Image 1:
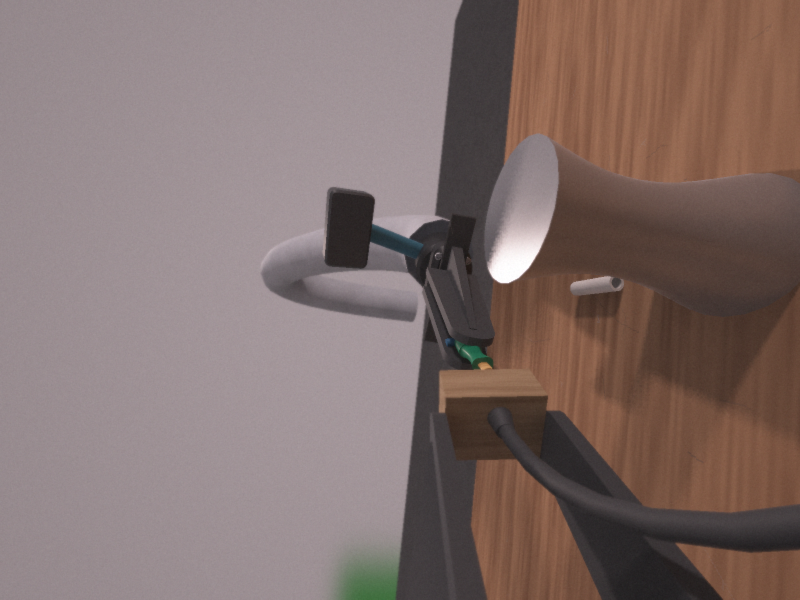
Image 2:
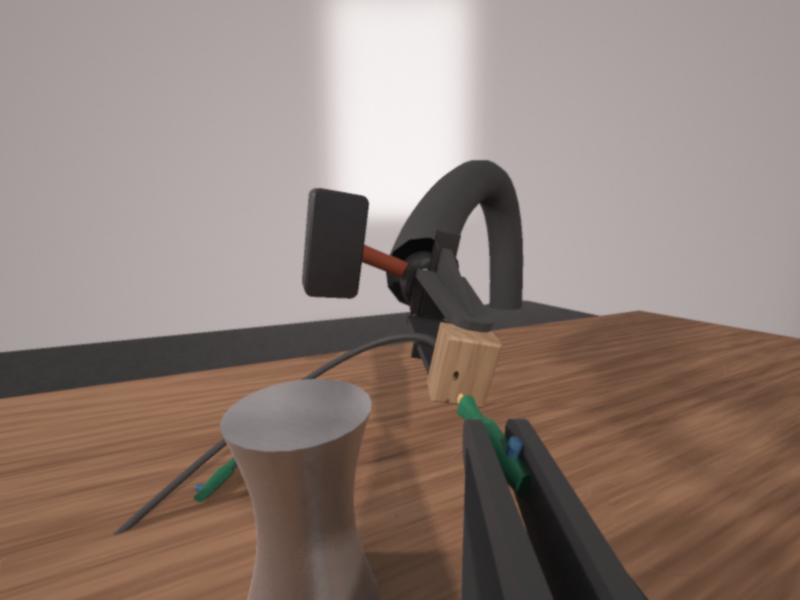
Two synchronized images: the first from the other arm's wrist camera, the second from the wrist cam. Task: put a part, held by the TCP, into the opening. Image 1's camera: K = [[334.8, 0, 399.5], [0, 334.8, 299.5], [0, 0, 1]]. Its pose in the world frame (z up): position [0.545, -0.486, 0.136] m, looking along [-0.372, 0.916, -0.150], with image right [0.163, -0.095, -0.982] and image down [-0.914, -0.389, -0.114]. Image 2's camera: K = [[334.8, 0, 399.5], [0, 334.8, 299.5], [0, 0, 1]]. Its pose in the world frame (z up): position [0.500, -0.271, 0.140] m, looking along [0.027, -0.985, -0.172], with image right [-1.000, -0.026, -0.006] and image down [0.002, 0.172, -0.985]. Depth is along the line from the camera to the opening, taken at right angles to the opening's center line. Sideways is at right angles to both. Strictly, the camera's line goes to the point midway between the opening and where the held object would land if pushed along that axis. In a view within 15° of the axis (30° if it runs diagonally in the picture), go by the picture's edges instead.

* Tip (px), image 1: [488, 370]
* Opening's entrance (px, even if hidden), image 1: [486, 386]
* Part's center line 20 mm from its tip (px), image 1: [471, 352]
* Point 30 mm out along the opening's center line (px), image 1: [469, 346]
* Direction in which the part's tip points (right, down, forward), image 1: [0.08, 0.18, -0.98]
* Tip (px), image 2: [459, 398]
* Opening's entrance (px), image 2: [455, 376]
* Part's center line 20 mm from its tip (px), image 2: [483, 429]
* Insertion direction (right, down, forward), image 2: [-0.04, -0.28, 0.96]
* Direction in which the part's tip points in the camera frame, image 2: [-0.19, -0.21, 0.96]
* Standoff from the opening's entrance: 10.6 mm
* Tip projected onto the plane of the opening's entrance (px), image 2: [454, 383]
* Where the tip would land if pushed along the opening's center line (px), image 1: [495, 386]
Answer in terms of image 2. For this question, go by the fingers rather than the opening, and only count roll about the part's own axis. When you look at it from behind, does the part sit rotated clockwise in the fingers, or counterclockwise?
clockwise
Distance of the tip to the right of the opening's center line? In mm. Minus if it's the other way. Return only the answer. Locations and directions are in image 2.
-1.5
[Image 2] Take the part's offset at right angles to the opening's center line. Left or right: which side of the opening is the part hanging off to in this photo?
left
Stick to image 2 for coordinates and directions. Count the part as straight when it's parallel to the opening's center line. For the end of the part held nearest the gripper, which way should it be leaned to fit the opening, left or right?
left
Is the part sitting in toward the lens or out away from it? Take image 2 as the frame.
out
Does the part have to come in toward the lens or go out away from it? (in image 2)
in
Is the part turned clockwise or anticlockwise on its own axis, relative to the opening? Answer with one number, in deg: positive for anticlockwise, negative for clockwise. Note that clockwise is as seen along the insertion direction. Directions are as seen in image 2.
-4
